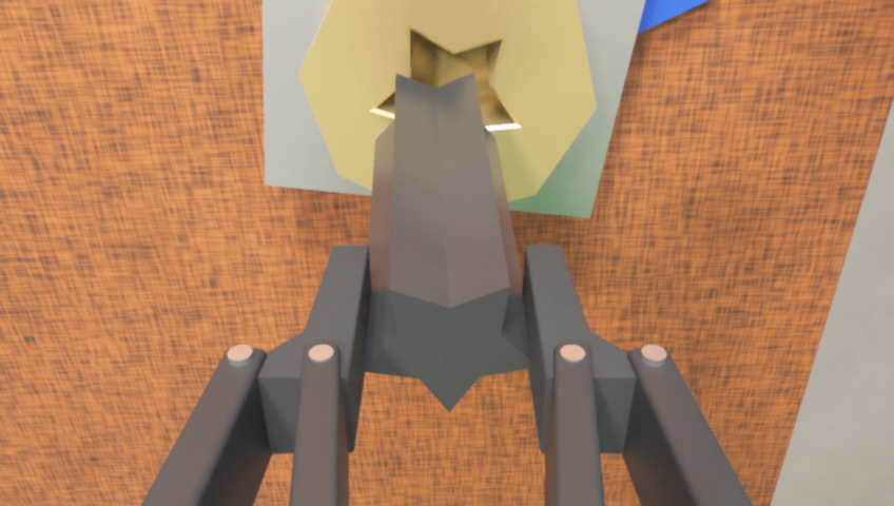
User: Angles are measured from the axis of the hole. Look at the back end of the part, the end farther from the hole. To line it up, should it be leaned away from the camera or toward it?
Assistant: Toward it
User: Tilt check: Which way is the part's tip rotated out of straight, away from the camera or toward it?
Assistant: The tip is rotated 4.0° toward the camera.
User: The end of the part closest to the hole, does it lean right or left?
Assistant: It leans left.
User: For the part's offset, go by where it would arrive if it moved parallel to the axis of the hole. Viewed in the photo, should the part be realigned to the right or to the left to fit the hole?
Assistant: Right
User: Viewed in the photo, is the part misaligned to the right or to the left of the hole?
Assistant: Left
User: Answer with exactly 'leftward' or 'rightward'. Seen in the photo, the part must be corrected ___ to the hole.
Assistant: rightward
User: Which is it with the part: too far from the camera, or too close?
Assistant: Too far from the camera, 5.7 mm.
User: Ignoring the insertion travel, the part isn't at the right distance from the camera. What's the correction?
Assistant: Bring it closer to the camera.
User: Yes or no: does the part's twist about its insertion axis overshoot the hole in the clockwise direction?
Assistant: No
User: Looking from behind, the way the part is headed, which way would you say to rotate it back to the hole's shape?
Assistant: Clockwise.
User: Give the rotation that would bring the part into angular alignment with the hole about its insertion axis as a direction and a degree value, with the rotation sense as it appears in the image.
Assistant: clockwise 6.7 deg
